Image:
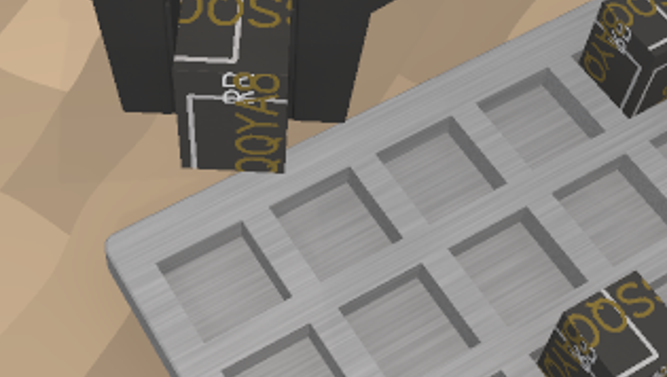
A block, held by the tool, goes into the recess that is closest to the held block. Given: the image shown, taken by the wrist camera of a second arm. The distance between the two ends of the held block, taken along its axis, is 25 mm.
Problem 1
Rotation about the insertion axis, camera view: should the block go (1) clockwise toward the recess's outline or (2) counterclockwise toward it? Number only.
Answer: 2
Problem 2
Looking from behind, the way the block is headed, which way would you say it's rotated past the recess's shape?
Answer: Clockwise.
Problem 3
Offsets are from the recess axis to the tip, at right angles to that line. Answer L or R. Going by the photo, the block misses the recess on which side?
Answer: R
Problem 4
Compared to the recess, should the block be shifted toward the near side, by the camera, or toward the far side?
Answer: Toward the near side, 3 mm.
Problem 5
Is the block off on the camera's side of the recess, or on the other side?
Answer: the other side
